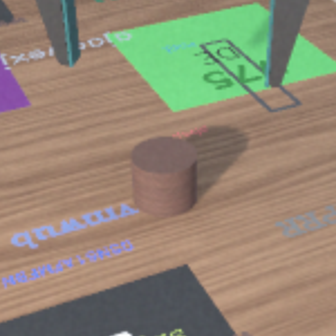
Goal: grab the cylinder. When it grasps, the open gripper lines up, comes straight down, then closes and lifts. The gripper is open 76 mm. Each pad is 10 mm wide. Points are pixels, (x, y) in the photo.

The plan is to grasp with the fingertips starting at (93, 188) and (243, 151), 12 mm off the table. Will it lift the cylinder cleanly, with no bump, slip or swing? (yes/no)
yes
